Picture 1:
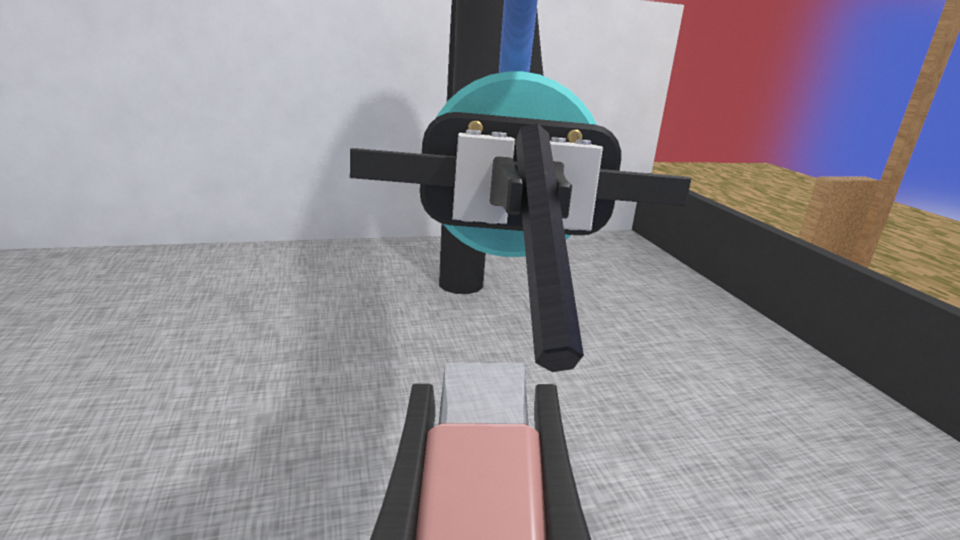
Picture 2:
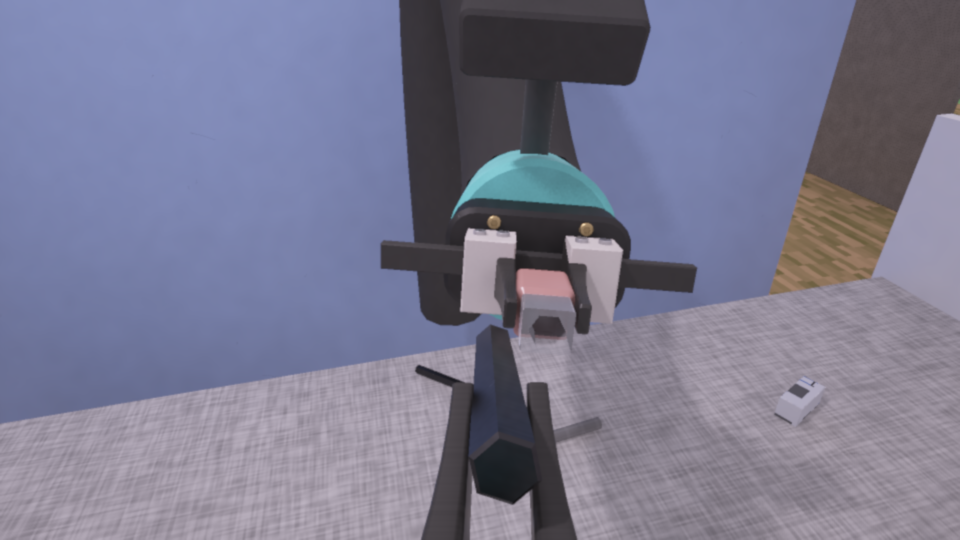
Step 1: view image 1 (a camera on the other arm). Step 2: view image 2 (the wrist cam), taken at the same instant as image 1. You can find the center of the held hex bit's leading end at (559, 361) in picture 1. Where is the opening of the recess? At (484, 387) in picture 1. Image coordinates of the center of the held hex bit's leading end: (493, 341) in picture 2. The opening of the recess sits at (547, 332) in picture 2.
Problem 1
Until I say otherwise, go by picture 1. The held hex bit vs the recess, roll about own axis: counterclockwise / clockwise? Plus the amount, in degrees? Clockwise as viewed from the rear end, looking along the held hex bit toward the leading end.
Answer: Clockwise, 14°
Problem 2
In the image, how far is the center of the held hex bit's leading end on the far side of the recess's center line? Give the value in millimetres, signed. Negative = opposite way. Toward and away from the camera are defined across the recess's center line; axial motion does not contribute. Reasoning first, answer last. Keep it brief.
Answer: Picture 1: leading end at (559, 361), recess at (484, 387)
Picture 2: leading end at (493, 341), recess at (547, 332)
Let g be the gap along the axis, d the offset away from picture 1's camera, and s the offset to the right in picture 1
s ≈ 14.1 mm
In picture 1 it looks 5.0 mm out along the axis: 0.77 g - 0.64 d + 0.06 s = 5.0
In picture 2 it looks 0.0 mm out along the axis: 0.39 g + 0.87 d - 0.31 s = 0.0
Solving: g = 7.0 mm, d = 1.9 mm
So: 1.9
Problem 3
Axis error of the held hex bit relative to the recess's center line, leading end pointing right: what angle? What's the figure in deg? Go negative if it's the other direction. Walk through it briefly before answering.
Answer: Leading end at (559, 361)
50 mm back along its center line: (538, 190)
If it were straight, that would be at (541, 220)
The difference has a component of 2.8 px left
At about 3.87 px/mm, that's 2.8 / 3.87 = 0.7 mm
Its rear end leans asin(0.7 / 50) = 1° that way, so its leading end points right
So: 1
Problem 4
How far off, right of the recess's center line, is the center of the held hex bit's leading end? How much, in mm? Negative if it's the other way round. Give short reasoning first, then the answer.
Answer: Leading end at (559, 361), recess at (484, 387)
Gap along the axis ≈ 7.0 mm
Pushed straight in, it lands at (563, 390)
Its miss has a component of 78.0 px right
Scale that way ≈ 5.53 px/mm
Offset = 78.0 / 5.53 = 14.1 mm
So: 14.1
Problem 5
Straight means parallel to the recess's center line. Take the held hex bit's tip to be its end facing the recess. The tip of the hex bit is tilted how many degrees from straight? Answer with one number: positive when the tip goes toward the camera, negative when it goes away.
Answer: -11°
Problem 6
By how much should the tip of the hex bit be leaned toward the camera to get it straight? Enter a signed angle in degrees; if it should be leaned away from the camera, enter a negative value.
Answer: 11°
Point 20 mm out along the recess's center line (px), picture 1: (486, 312)
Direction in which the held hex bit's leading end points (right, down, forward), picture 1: [0.02, 0.76, -0.65]
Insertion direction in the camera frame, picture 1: [-0.01, 0.61, -0.79]
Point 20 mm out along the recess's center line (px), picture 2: (553, 364)
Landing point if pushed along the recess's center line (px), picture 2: (494, 331)
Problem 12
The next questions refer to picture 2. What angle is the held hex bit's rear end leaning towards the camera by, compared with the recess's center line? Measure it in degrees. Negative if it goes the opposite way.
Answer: 11
